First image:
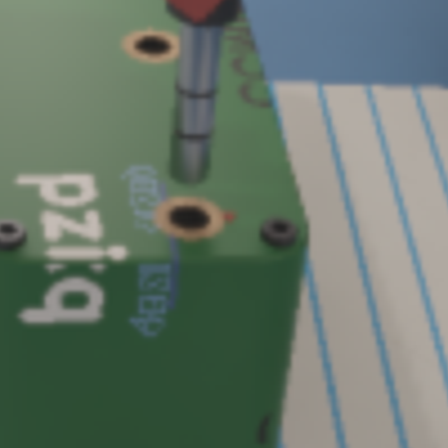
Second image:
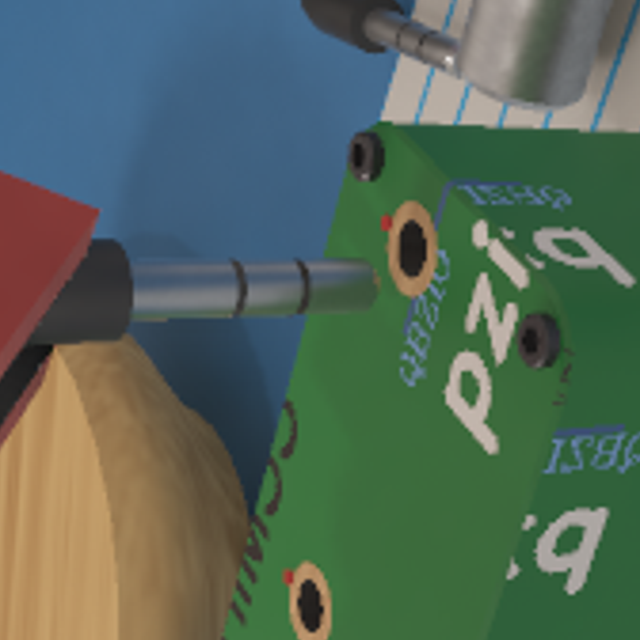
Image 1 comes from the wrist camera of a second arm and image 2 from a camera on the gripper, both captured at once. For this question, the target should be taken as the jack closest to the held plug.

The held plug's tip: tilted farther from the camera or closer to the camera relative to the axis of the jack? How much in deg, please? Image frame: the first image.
0 degrees
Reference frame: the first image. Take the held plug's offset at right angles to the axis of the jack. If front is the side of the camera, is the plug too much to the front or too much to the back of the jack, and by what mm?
Too much to the back, 5 mm.
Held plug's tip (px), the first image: [188, 178]
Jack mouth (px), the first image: [189, 217]
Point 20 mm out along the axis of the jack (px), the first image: [199, 108]
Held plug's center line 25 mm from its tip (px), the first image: [200, 38]
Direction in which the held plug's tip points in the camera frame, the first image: [-0.04, 0.79, 0.62]
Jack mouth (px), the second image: [412, 249]
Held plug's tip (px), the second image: [369, 285]
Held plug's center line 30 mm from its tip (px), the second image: [111, 290]
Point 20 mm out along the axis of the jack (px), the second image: [248, 250]
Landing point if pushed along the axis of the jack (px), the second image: [401, 284]
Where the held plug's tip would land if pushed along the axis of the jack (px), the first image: [186, 199]
